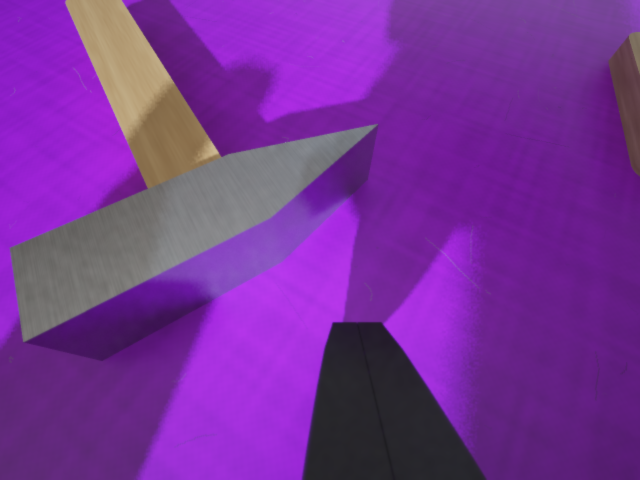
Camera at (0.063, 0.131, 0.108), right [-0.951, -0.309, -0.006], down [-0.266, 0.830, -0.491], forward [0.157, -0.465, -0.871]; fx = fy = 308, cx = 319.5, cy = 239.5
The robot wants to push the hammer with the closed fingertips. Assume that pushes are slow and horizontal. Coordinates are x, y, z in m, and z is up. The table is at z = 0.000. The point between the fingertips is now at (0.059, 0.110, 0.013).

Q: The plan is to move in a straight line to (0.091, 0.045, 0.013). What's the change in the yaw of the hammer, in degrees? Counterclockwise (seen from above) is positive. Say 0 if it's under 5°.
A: 18
